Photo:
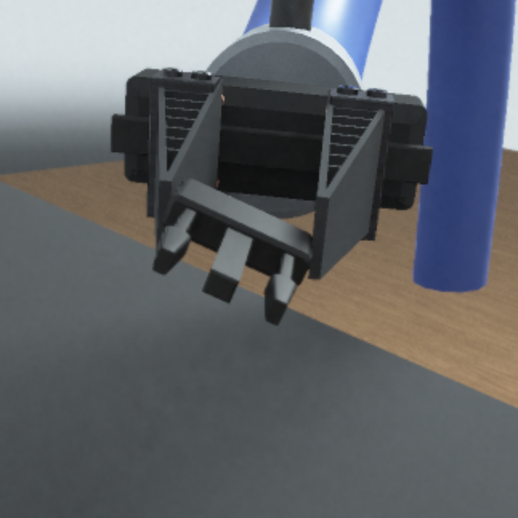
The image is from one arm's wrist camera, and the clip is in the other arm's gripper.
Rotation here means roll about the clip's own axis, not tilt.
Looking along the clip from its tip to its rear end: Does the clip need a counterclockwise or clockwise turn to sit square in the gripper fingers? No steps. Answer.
counterclockwise

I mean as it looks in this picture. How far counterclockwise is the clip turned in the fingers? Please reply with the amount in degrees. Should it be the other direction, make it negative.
-19

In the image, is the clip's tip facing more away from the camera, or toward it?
toward
